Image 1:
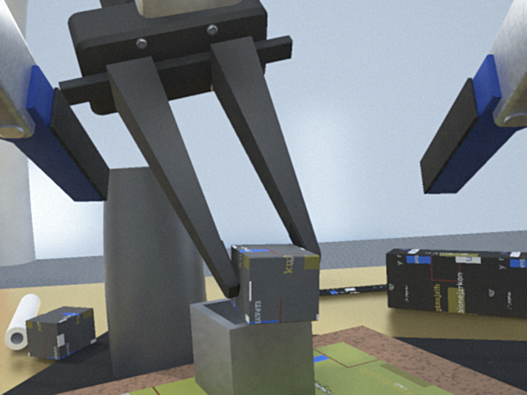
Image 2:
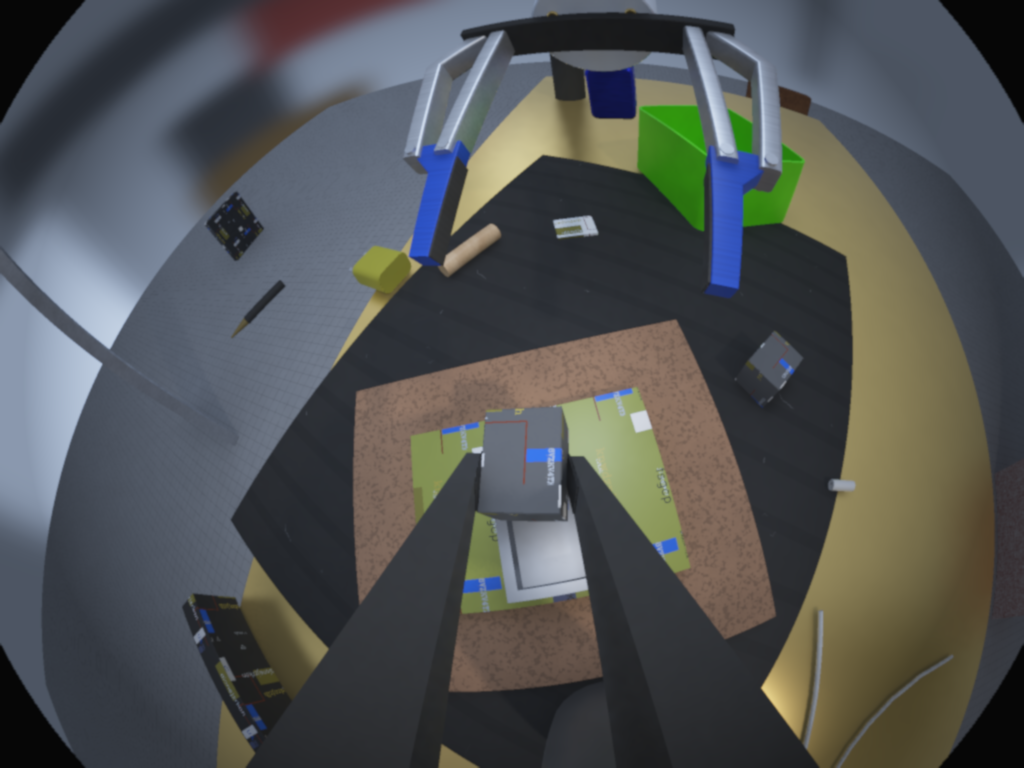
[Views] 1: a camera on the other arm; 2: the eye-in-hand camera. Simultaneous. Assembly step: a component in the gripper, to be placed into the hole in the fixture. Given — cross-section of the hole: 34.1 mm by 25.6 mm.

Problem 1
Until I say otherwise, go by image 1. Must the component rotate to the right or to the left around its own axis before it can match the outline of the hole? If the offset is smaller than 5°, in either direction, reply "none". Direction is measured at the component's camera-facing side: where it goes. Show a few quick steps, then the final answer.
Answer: Across its leading end, its midline runs from [239, 312] to [303, 309]
Matched to the hole, that would run from [241, 314] to [300, 308]
So it's rolled about 12° to the left
Answer: right

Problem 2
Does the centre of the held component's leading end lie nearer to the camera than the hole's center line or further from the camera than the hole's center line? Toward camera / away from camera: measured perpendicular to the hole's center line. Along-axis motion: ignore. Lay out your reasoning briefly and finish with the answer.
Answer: Leading end at [271, 311], hole at [247, 308]
Gap along the axis ≈ 3.9 mm
Pushed straight in, it lands at [272, 321]
Its miss has a component of 14.8 px nearer to the camera
Scale that way ≈ 0.74 px/mm
Offset = 14.8 / 0.74 = 20.0 mm
Answer: nearer

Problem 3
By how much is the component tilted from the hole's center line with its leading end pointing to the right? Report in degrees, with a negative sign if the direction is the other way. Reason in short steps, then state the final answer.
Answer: Leading end at [271, 311]
20 mm back along its center line: [272, 256]
If it were straight, that would be at [268, 257]
The difference has a component of 4.0 px to the right
At about 2.77 px/mm, that's 4.0 / 2.77 = 1.4 mm
Its rear end leans asin(1.4 / 20) = 4° that way, so its leading end points to the left
Answer: -4
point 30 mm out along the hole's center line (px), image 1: [242, 234]
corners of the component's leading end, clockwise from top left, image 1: [230, 302], [290, 300], [318, 321], [249, 324]
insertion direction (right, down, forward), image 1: [0.06, 0.99, 0.09]
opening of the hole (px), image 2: [546, 537]
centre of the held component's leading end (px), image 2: [534, 475]
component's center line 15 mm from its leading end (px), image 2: [525, 464]
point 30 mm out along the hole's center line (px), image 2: [537, 530]
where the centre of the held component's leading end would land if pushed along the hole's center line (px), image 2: [535, 477]

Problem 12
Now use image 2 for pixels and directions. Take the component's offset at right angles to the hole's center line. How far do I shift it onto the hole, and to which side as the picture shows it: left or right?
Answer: 3.3 mm to the right

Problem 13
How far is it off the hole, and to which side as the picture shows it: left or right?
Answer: 3.3 mm to the left

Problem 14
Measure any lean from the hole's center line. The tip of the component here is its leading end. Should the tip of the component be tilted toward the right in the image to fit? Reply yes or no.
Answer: no

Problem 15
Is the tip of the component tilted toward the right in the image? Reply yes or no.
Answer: yes

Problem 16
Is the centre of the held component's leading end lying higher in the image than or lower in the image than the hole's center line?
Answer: higher

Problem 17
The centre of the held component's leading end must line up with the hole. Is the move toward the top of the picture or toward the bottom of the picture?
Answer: down
